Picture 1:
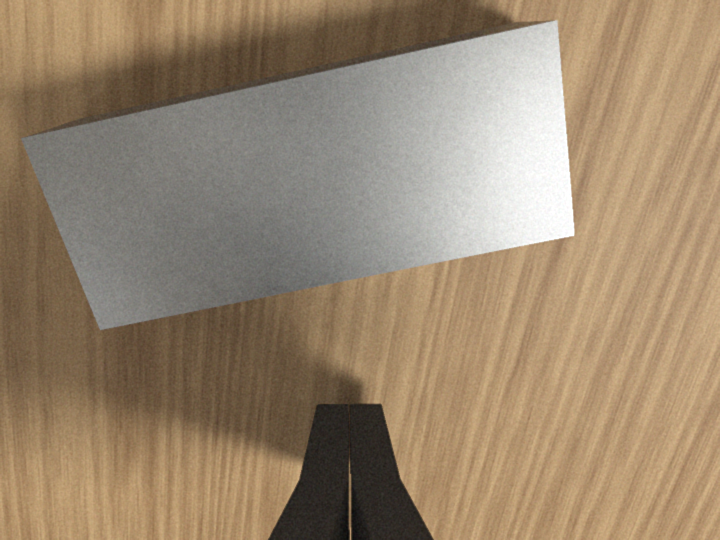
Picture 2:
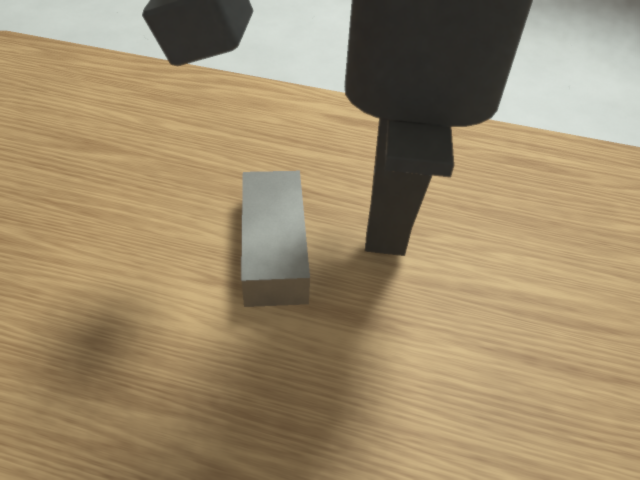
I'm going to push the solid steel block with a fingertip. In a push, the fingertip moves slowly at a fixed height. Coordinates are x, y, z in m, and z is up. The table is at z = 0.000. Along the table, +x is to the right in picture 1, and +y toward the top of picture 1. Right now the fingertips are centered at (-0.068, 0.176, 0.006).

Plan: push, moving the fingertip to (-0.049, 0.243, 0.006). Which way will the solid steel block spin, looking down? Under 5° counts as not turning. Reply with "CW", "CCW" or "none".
CCW

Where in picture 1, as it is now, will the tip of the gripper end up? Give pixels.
(461, 113)

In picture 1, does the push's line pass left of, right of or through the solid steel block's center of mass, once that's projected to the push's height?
Right of it
